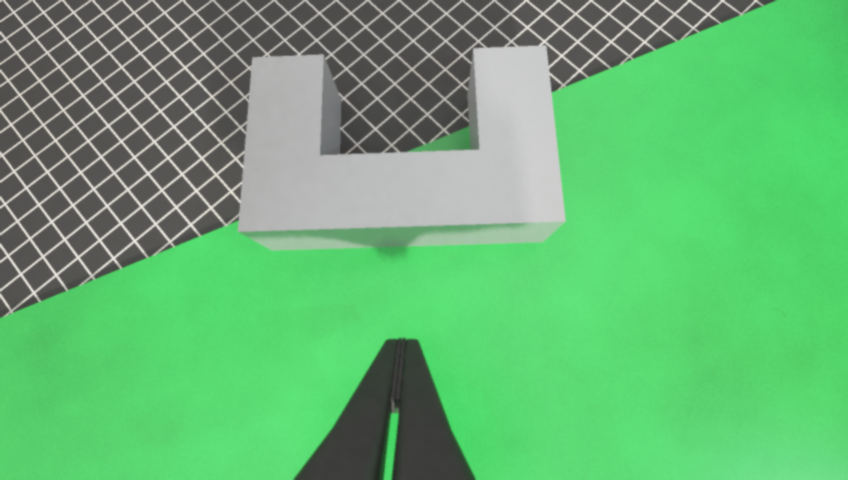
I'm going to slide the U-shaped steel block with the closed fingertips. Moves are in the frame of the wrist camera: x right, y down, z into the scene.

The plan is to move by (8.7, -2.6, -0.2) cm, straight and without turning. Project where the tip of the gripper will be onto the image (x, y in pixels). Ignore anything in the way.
(699, 257)

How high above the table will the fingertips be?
2.7 cm

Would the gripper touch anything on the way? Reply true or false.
false
